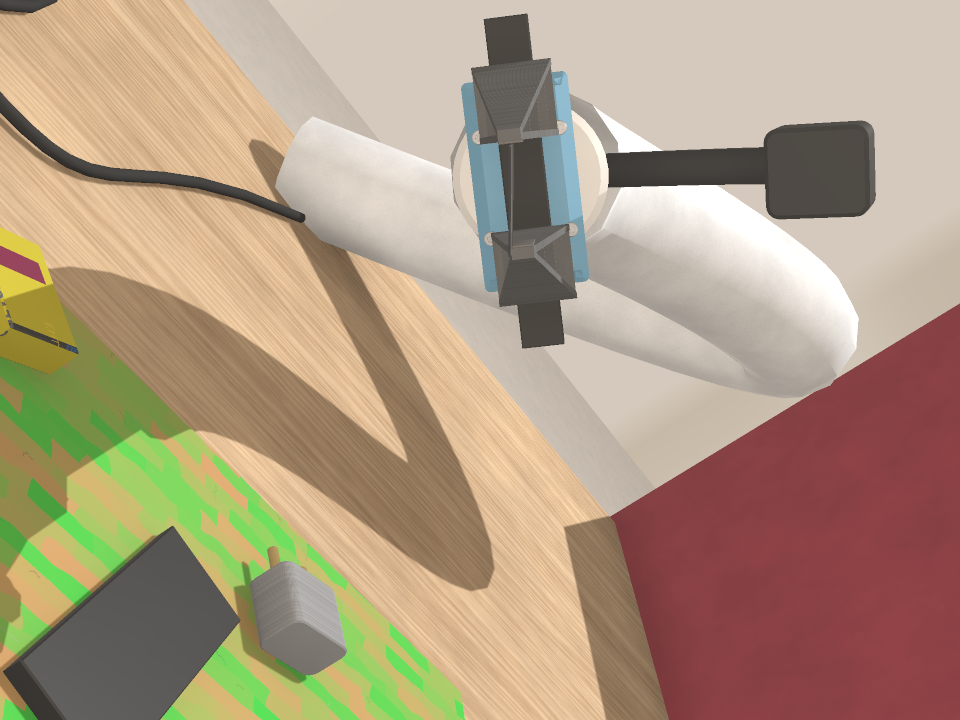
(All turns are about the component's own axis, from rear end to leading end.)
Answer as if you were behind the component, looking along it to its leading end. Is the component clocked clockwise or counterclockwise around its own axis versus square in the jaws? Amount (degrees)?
counterclockwise, 7 deg
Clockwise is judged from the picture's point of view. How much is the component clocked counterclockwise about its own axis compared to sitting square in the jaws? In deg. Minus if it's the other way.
-7
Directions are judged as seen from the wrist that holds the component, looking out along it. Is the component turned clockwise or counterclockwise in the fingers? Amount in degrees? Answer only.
counterclockwise, 7 deg
